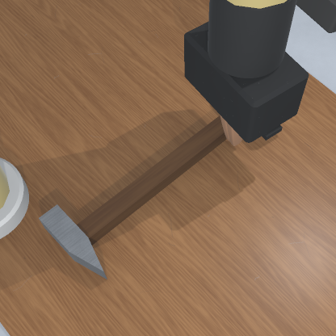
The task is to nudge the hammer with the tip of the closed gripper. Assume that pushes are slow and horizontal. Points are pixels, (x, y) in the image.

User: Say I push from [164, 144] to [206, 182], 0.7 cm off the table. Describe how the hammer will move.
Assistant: It slides, and turns clockwise by about 25° (seen from above).
